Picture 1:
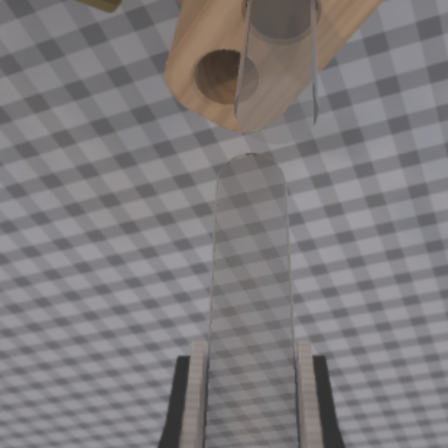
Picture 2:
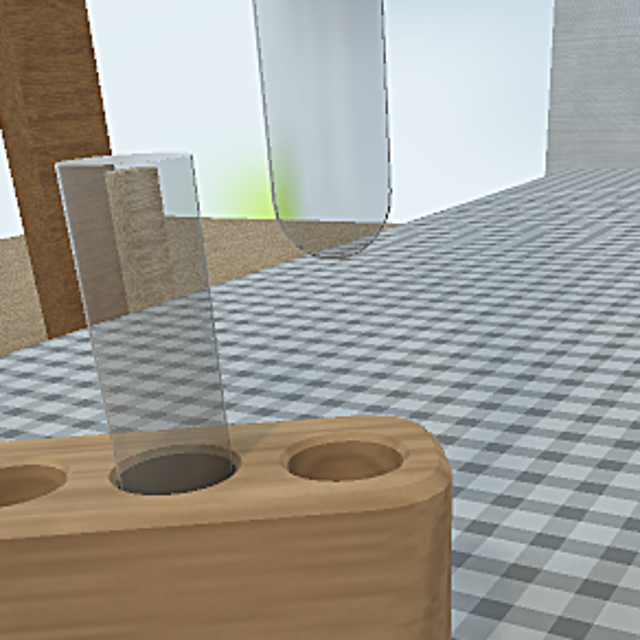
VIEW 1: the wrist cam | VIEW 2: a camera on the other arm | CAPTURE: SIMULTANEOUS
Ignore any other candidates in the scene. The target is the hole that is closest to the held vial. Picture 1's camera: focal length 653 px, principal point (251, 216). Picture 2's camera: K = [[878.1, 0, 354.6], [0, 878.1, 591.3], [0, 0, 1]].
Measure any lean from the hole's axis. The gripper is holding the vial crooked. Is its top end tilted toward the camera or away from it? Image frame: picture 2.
away
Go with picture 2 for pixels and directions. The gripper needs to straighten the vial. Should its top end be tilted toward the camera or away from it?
toward
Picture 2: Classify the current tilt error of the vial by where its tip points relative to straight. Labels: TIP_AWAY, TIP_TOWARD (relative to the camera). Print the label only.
TIP_TOWARD
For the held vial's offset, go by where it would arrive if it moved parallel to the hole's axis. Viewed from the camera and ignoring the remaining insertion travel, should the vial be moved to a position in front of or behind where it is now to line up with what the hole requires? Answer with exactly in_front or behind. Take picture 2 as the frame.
in_front
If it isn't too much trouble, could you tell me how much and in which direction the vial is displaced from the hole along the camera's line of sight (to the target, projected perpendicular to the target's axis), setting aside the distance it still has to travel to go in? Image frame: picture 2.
10.4 mm away from the camera
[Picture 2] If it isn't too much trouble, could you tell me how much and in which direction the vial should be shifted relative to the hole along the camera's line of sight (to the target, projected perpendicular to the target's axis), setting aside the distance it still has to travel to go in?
10.4 mm toward the camera
